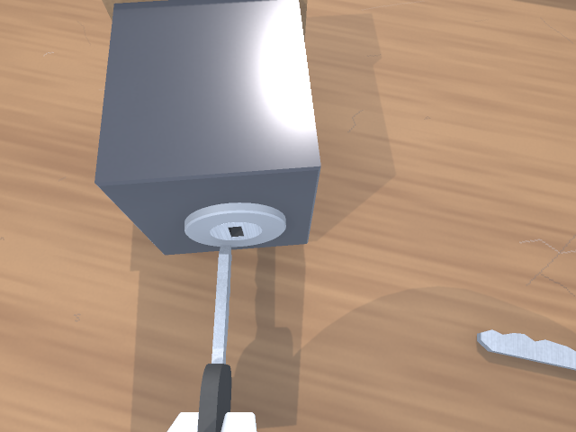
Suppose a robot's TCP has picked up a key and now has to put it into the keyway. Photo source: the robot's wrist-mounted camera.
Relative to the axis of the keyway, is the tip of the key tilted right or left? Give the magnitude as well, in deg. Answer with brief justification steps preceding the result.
Tip at (226, 246)
30 mm back along its center line: (218, 371)
If it were straight, that would be at (229, 371)
The difference has a component of 11.0 px left
At about 4.45 px/mm, that's 11.0 / 4.45 = 2.5 mm
Its rear end leans asin(2.5 / 30) = 5° that way, so its tip points right
Answer: right, 5°
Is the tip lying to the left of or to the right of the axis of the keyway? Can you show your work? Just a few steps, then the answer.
Tip at (226, 246), keyway at (236, 231)
Gap along the axis ≈ 0.3 mm
Pushed straight in, it lands at (226, 245)
Its miss has a component of 10.6 px left
Scale that way ≈ 4.1 px/mm
Offset = 10.6 / 4.1 = 2.6 mm
Answer: left
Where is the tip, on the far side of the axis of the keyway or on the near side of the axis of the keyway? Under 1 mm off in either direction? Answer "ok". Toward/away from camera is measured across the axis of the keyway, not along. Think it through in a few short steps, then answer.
Tip at (226, 246), keyway at (236, 231)
Gap along the axis ≈ 0.3 mm
Pushed straight in, it lands at (226, 245)
Its miss has a component of 13.2 px to the far side
Scale that way ≈ 1.34 px/mm
Offset = 13.2 / 1.34 = 9.9 mm
Answer: far side
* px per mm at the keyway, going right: 4.3
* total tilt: 5°
